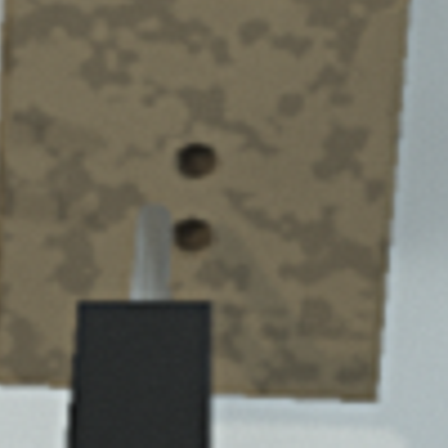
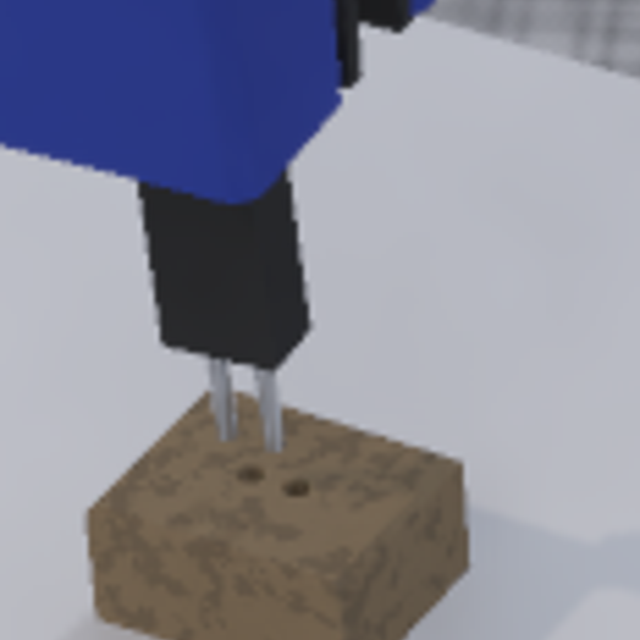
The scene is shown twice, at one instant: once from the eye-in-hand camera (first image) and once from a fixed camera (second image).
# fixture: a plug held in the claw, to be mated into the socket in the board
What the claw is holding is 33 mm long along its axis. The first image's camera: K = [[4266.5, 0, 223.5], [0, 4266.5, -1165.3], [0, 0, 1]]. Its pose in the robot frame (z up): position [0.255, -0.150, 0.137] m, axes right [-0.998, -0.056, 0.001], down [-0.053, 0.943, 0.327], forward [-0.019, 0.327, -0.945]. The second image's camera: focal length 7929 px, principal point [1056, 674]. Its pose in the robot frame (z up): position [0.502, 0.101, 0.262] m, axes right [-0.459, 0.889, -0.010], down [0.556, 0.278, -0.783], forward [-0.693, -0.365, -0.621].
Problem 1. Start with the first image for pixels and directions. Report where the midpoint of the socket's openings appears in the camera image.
[194, 201]

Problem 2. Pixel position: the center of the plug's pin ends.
[155, 257]

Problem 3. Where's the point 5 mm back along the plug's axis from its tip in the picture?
[147, 371]

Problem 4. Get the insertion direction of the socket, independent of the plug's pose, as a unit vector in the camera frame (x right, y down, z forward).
[0.00, -0.33, 0.94]

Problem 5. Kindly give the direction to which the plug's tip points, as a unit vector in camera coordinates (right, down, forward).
[0.02, -0.29, 0.96]

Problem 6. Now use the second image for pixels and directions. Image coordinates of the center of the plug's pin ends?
[251, 441]

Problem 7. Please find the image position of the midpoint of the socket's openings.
[273, 480]

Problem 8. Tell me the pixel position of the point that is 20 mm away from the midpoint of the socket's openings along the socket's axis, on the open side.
[243, 134]

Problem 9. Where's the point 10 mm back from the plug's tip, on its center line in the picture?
[226, 270]

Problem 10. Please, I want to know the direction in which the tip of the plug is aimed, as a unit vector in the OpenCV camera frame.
[0.05, 0.78, 0.63]

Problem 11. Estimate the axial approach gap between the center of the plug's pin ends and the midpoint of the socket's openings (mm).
3.0 mm

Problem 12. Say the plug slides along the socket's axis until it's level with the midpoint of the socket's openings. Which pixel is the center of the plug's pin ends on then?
[256, 491]

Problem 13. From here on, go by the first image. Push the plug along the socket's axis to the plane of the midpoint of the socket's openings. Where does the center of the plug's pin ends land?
[156, 191]

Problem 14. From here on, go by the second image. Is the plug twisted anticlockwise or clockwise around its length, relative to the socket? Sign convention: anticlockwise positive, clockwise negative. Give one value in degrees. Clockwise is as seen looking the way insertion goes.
3.7

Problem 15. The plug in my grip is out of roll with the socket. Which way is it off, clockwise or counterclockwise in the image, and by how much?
Counterclockwise, by 3.7°.

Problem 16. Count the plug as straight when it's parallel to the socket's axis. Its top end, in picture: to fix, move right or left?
right

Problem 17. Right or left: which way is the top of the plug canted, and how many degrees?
Left, 2.5 degrees

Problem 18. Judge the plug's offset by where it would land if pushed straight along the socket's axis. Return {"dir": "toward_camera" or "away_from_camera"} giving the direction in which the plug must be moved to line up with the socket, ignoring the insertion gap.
{"dir": "away_from_camera"}

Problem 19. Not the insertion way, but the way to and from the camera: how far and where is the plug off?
0.7 mm too close to the camera

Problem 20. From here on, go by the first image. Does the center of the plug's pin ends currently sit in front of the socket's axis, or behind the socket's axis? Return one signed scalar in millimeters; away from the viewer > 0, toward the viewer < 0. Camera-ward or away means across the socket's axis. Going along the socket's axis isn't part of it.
-0.3
